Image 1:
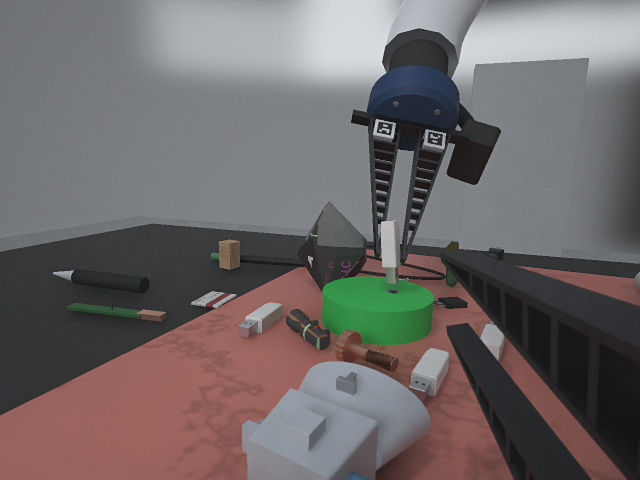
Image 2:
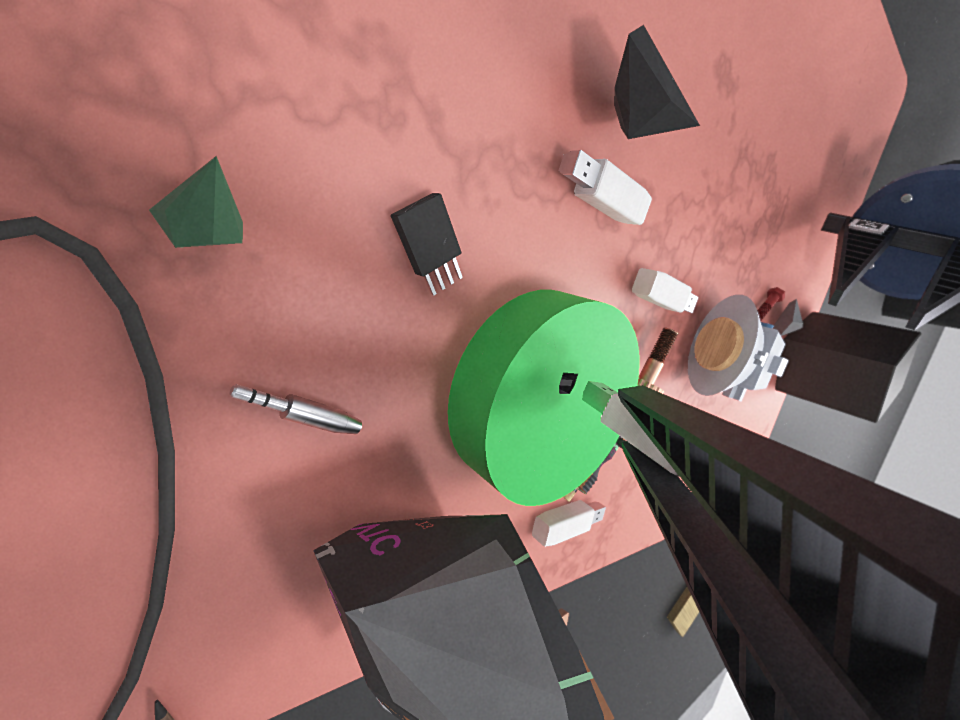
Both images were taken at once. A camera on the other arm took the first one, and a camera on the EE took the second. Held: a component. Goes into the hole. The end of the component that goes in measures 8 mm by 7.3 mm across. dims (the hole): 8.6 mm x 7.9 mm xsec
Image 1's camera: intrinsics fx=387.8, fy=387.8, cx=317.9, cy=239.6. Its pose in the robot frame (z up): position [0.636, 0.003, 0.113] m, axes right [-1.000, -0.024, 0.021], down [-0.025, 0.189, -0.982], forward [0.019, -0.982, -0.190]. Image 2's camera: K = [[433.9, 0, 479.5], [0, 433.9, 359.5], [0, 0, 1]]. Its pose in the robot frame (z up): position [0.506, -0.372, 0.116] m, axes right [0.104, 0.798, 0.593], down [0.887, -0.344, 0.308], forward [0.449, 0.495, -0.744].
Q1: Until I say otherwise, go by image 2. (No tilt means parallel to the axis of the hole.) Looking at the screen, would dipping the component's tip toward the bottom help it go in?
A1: Yes
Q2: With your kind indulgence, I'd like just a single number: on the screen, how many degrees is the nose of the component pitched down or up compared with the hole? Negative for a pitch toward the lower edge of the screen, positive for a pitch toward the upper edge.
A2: +7.4°
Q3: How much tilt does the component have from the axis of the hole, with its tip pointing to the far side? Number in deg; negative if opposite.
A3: +1.7
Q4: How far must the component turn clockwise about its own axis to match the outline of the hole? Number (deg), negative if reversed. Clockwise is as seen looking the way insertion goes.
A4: -1.9
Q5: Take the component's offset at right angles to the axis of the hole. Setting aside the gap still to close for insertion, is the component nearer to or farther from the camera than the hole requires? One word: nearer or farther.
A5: farther
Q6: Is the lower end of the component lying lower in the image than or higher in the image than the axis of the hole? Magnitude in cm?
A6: 0.11 cm higher
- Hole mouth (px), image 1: (392, 291)
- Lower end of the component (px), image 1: (392, 282)
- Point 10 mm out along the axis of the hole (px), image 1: (393, 278)
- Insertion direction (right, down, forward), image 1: [-0.02, 0.98, 0.19]
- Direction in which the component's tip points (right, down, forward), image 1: [0.06, 0.99, 0.08]
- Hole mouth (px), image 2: (567, 383)
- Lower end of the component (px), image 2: (590, 390)
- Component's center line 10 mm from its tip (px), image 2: (612, 405)
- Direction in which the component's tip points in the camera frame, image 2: [-0.51, -0.41, 0.75]
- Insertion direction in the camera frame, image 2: [-0.59, -0.31, 0.74]
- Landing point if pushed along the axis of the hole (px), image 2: (574, 383)
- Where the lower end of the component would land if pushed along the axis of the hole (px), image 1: (391, 292)
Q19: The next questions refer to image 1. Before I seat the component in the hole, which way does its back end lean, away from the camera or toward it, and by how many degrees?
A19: Away from the camera, by 5.0 degrees.
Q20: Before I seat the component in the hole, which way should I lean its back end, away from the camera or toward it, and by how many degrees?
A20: Toward the camera, by 5.0 degrees.
